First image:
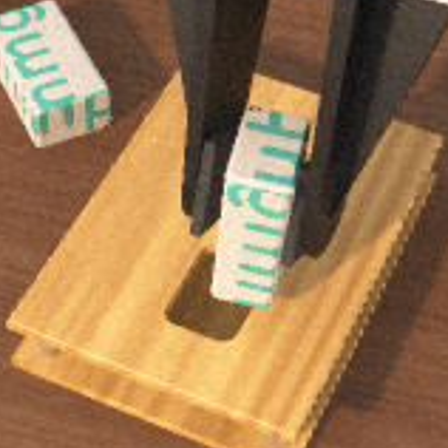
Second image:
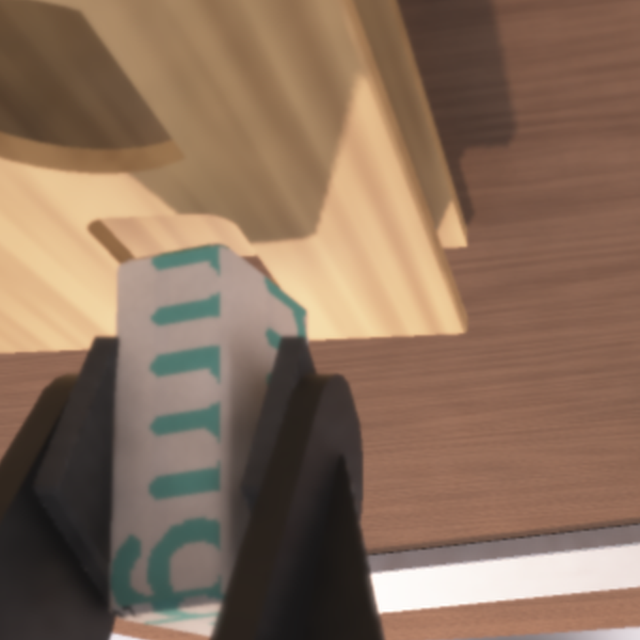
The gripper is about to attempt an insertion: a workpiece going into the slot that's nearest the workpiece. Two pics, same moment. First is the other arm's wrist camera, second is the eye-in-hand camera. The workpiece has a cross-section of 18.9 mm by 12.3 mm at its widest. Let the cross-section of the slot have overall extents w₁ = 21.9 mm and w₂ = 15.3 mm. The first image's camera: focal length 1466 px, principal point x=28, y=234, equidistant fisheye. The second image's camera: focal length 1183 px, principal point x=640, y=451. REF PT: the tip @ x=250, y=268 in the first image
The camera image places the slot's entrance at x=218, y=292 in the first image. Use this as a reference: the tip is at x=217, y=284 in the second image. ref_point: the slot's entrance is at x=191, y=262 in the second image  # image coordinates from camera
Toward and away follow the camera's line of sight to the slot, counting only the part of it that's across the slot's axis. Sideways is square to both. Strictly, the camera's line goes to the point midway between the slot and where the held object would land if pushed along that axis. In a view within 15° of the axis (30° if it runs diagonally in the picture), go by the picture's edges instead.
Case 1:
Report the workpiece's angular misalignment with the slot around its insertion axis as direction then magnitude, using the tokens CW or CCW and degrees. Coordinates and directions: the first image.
CCW 11

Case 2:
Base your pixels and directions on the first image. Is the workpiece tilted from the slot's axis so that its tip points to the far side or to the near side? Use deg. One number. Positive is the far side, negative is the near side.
1

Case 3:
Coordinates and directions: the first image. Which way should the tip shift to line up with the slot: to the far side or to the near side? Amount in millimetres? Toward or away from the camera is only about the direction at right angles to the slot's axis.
Near side, 2.5 mm

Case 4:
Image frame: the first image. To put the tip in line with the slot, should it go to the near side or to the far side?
Near side

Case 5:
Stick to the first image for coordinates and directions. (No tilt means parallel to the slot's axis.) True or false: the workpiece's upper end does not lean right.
false

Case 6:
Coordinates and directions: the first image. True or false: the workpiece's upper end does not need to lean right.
true

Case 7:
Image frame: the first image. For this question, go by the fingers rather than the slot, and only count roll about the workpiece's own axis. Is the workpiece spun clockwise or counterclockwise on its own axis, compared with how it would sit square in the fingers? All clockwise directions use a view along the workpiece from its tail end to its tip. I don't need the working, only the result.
Counterclockwise

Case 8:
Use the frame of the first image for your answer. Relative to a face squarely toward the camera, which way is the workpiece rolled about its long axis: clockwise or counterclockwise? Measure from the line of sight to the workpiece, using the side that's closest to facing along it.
Clockwise
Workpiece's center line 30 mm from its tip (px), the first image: x=266, y=167
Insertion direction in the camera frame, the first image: [0.07, 0.64, 0.76]
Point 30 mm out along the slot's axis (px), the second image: x=173, y=529
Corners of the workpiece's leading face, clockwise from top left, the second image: x=121, y=260, x=221, y=241, x=303, y=306, x=214, y=322
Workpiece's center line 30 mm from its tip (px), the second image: x=218, y=564
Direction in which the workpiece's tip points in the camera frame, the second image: [-0.10, -0.96, 0.27]
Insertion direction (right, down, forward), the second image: [-0.05, -0.96, 0.28]
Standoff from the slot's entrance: 4.9 mm
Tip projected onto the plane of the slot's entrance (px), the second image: x=220, y=242
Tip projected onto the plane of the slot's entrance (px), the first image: x=249, y=284
